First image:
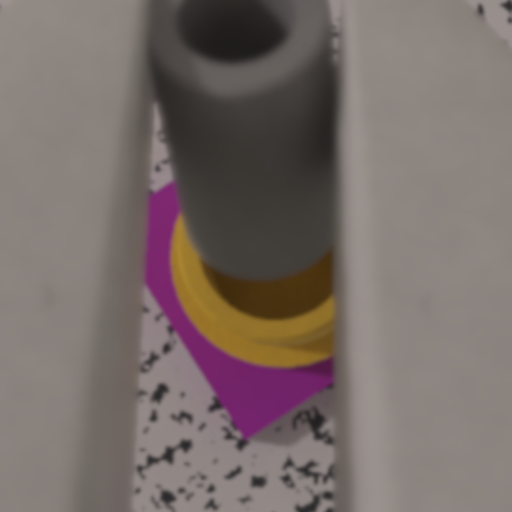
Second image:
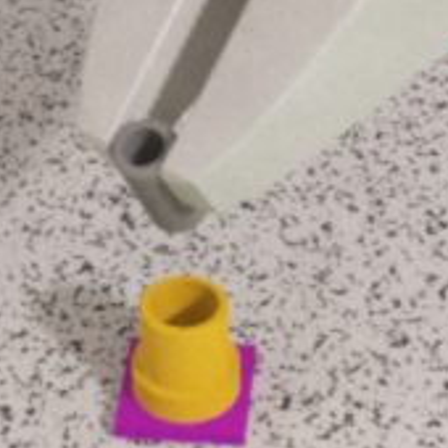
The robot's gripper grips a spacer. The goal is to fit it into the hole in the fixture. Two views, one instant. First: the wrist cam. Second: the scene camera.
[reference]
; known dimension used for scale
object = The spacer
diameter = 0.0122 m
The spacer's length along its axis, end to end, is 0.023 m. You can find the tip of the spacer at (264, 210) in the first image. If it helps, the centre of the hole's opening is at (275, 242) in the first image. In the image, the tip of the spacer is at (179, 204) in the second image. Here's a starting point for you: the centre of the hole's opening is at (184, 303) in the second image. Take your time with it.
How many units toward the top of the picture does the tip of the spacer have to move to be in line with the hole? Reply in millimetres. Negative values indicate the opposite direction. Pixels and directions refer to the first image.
-0.3

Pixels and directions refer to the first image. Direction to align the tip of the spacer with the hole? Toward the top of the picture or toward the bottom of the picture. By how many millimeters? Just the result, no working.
Down, 0.3 mm

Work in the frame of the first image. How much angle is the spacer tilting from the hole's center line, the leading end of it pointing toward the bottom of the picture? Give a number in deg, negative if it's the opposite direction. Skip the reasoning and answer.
27

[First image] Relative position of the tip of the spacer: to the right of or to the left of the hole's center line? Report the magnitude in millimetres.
0.0 mm

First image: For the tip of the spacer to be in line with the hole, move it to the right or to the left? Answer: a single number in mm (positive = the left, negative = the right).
0.0

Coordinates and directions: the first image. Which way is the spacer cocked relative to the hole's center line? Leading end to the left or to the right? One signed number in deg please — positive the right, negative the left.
3

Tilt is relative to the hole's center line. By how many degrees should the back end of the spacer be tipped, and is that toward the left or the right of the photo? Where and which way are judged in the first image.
3°, toward the right.

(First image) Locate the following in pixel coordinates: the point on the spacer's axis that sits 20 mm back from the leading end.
(240, 45)

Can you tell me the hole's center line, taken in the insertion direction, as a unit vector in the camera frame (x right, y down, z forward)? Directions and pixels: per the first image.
[-0.01, 0.14, 0.99]

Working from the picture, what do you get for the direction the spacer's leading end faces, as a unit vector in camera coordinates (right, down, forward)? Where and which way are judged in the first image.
[0.03, 0.58, 0.82]

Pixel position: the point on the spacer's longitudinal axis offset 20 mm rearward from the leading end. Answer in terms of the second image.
(148, 155)

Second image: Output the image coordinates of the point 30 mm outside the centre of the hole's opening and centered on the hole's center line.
(180, 184)

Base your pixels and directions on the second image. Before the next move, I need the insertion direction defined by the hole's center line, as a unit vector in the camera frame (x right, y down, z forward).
[0.02, 0.76, 0.65]

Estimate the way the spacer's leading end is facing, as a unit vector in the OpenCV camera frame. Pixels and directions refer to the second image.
[0.27, 0.43, 0.86]

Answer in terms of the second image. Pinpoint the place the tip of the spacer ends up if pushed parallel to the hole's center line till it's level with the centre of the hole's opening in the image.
(182, 304)

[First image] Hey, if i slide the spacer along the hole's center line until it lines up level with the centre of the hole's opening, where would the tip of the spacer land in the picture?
(276, 238)
